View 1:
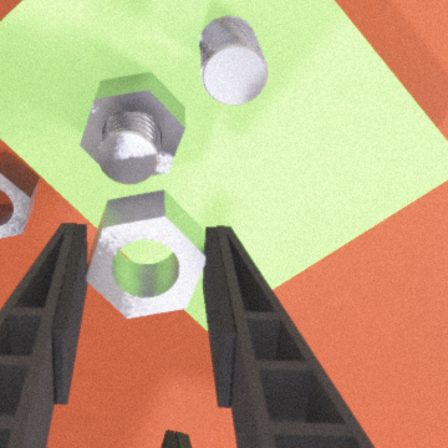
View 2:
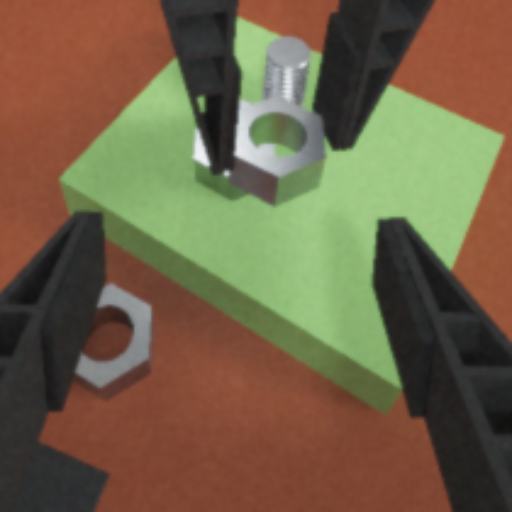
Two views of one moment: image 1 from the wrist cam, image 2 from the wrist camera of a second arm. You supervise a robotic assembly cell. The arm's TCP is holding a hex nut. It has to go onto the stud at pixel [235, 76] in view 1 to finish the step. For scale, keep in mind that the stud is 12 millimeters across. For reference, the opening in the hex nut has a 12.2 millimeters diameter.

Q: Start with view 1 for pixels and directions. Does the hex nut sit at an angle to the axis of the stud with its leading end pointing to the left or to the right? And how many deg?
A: 3.0 deg left
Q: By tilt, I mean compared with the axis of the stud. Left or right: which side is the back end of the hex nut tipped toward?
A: Right
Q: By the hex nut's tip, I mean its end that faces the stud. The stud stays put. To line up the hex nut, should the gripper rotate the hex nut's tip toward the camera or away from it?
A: Rotate the tip 4.4° toward the camera.
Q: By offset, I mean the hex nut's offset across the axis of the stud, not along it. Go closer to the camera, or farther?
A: Closer.
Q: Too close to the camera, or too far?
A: Too far.
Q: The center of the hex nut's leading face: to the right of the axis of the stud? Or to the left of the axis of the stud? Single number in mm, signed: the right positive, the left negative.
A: -16.9
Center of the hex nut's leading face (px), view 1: [146, 237]
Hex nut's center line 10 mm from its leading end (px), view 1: [145, 268]
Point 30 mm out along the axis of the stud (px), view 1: [254, 162]
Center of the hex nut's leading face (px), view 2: [273, 165]
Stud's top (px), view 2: [288, 51]
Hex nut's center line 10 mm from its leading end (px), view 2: [277, 134]
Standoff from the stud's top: 2.0 mm
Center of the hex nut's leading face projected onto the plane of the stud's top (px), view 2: [272, 170]
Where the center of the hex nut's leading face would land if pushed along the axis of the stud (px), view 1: [146, 230]
